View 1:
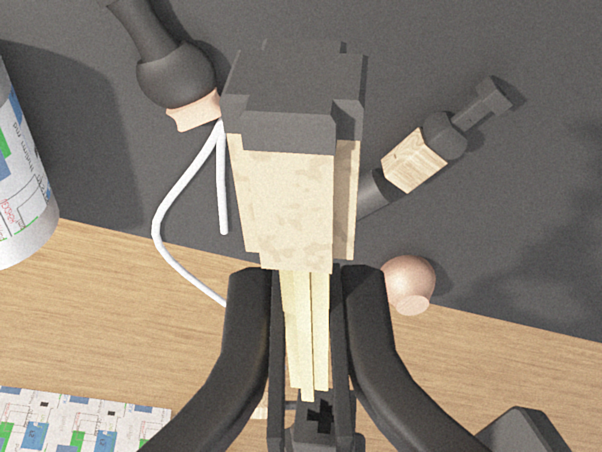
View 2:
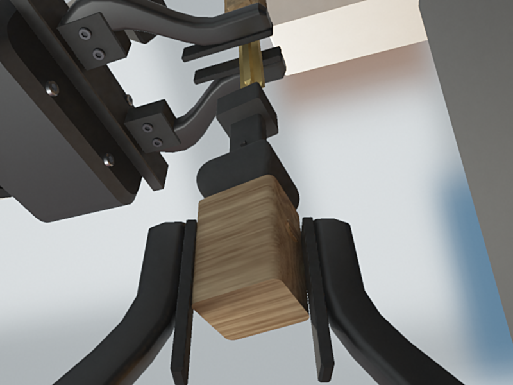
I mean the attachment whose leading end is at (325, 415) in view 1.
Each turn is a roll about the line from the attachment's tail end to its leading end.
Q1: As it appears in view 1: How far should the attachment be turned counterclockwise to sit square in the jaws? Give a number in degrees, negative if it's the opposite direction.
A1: +26
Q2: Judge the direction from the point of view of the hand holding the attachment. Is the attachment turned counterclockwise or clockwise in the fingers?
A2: counterclockwise
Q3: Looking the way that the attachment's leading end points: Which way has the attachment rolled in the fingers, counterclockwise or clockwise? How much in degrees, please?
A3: counterclockwise, 26 deg
